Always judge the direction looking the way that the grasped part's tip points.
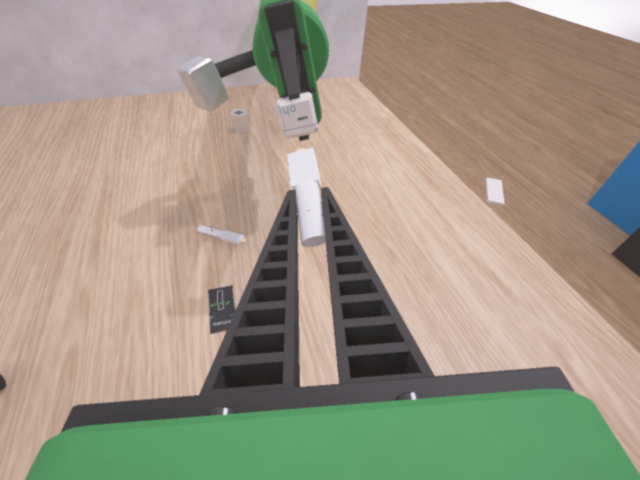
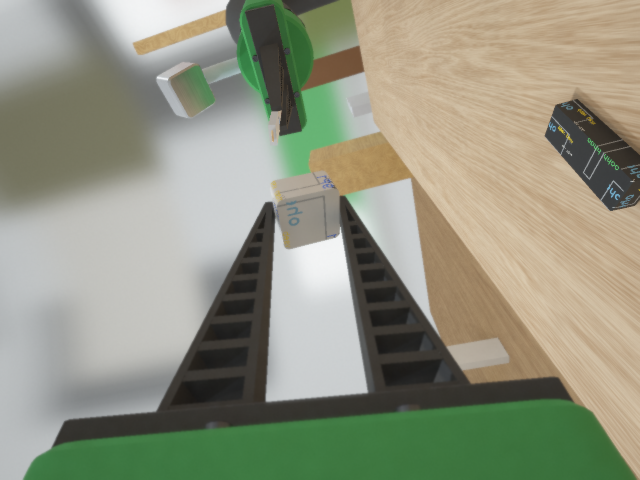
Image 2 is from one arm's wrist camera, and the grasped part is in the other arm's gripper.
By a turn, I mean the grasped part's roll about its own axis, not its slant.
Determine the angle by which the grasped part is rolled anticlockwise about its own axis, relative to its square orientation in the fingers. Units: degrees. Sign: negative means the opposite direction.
9.3
